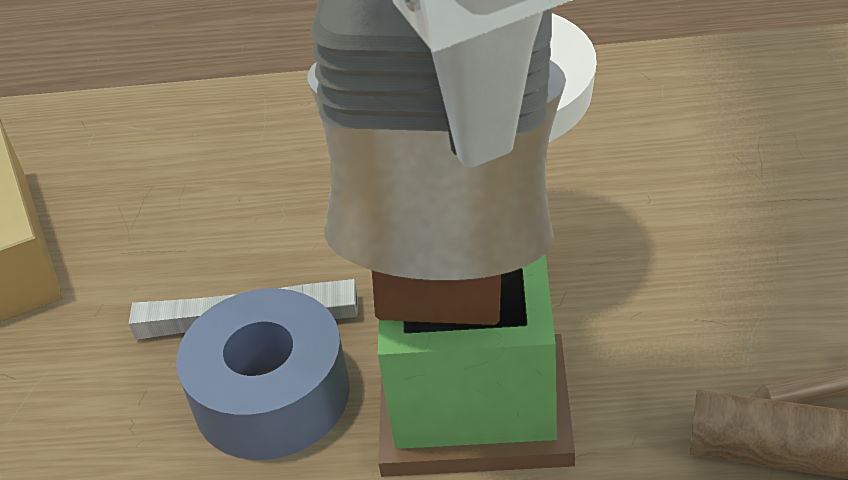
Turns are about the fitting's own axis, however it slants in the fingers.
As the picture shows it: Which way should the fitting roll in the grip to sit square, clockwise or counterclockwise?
Counterclockwise
